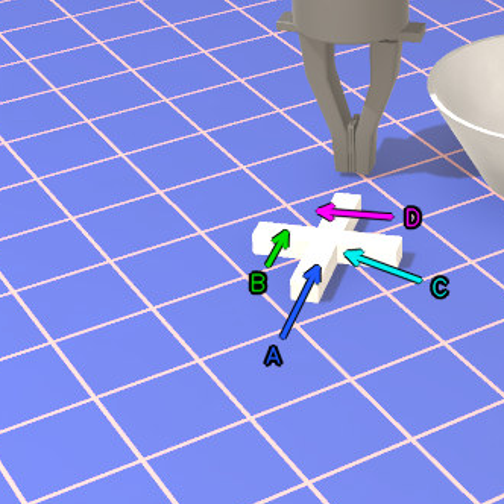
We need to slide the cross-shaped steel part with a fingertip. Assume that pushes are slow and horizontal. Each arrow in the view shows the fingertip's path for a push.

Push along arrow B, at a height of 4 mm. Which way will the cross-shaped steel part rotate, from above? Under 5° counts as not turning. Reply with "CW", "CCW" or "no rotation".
CW

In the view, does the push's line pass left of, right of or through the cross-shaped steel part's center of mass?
Left of it

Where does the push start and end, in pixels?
From (268, 264) to (285, 232)
